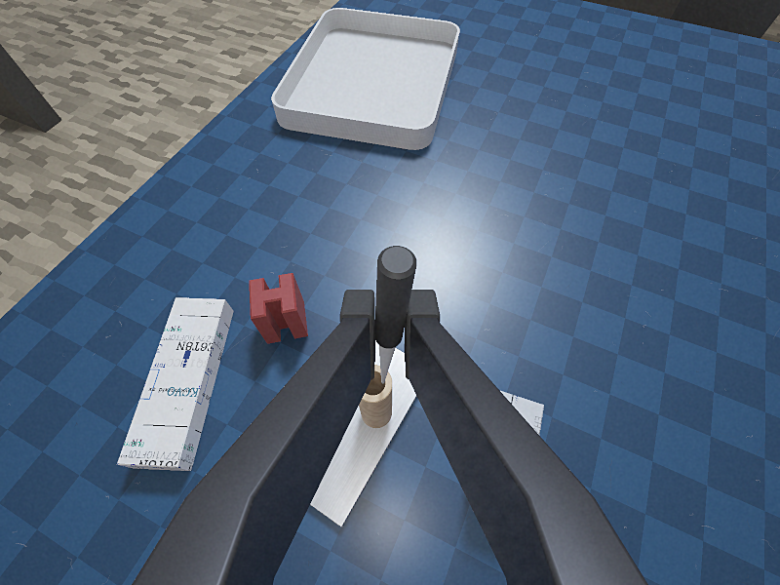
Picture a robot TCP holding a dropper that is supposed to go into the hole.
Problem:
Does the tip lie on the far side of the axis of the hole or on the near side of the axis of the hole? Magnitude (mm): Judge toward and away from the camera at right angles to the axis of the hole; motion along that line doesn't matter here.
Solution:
Near side, 1.6 mm

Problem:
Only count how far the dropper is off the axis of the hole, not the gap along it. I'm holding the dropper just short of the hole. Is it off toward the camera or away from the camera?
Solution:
It's off toward the camera.

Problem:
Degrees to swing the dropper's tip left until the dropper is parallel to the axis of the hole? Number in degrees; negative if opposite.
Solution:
-3

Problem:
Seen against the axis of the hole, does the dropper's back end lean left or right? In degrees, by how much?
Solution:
Right, 3 deg

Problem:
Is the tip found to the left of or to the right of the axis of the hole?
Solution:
Right

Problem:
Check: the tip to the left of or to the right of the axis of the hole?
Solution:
Right

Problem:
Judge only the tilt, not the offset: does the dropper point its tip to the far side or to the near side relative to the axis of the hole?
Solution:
Far side

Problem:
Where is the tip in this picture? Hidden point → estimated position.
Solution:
(383, 382)

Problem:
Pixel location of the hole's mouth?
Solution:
(373, 382)

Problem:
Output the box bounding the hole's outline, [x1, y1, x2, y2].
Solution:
[360, 370, 385, 395]

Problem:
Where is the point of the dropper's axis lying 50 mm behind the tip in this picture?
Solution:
(387, 341)

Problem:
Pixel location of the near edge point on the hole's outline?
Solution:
(374, 395)

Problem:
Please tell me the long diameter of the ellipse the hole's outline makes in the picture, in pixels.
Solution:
25 px

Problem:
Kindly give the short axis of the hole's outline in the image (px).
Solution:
24 px

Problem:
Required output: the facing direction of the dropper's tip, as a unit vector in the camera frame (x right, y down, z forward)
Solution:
[-0.05, 0.47, 0.88]

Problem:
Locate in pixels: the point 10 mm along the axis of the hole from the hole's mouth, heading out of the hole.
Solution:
(372, 376)

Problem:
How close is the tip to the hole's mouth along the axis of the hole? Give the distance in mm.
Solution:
4.8 mm

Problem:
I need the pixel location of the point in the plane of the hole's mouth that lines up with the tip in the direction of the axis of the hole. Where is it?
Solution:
(383, 385)
